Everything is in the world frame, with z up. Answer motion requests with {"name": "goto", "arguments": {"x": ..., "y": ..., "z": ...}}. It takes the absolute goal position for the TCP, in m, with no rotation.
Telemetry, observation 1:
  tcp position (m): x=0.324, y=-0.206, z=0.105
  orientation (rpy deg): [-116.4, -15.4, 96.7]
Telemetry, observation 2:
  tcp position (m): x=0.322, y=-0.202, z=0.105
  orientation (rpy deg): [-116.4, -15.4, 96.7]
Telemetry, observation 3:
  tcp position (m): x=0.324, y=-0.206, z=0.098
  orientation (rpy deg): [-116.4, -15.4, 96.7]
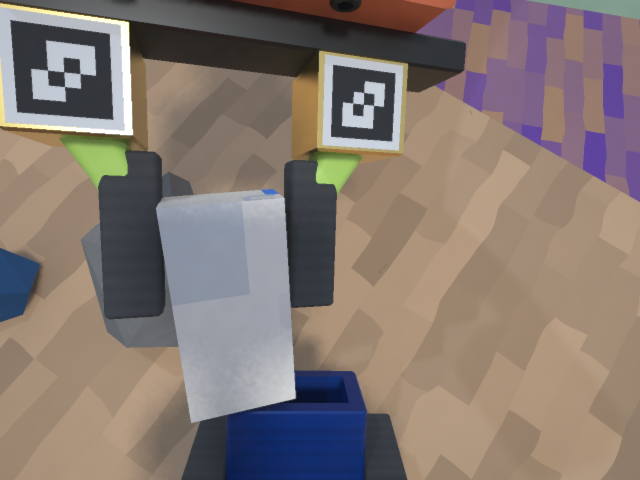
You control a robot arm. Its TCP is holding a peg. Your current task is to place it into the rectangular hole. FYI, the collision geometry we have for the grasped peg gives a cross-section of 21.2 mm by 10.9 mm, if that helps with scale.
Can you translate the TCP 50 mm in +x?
{"name": "goto", "arguments": {"x": 0.374, "y": -0.206, "z": 0.098}}
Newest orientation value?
[-116.4, -15.4, 96.7]
